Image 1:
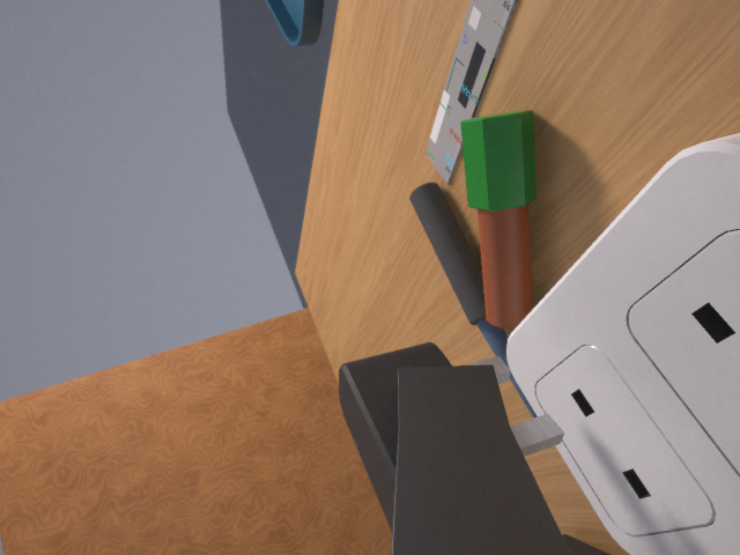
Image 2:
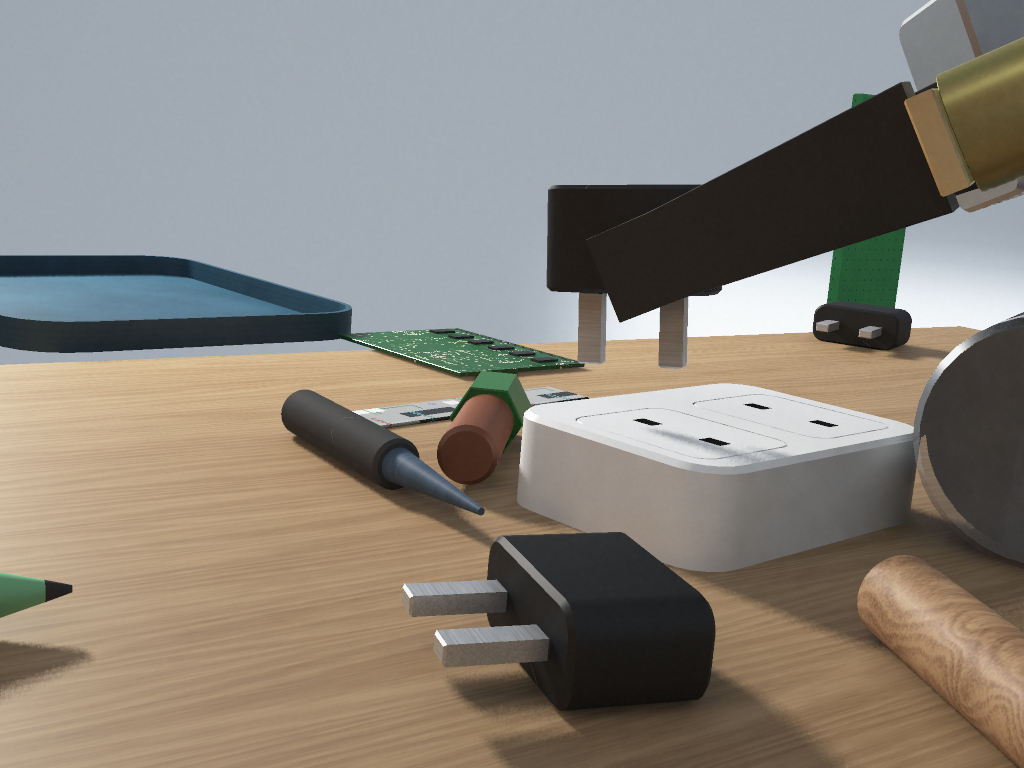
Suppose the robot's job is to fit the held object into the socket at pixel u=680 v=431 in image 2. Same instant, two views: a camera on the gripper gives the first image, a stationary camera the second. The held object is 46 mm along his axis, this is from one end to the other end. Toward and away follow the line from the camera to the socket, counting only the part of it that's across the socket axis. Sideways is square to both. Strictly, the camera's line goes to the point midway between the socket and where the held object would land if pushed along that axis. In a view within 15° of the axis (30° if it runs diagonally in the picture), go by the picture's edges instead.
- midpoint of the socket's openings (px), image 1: (608, 441)
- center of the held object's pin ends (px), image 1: (528, 395)
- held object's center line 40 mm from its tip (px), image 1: (389, 438)
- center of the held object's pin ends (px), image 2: (631, 365)
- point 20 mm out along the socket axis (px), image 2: (688, 353)
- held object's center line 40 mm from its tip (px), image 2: (634, 210)
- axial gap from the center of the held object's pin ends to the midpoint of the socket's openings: 13 mm
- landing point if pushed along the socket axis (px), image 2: (626, 415)
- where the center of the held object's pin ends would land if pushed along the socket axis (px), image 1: (566, 378)
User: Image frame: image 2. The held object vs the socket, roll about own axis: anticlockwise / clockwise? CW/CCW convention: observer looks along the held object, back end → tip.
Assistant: anticlockwise
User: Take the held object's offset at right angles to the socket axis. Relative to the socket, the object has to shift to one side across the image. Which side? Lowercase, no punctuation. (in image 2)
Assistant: right
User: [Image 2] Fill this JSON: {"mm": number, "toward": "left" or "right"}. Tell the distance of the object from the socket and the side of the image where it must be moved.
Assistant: {"mm": 14, "toward": "right"}
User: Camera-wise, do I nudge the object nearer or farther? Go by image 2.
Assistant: nearer
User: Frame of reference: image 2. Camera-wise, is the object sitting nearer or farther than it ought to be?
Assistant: farther
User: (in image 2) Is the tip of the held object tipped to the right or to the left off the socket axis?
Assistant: right
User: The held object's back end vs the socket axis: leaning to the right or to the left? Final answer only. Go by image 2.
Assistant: left
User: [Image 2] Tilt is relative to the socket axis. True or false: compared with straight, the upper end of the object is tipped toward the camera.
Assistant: False
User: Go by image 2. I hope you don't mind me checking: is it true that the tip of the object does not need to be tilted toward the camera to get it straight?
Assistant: Yes
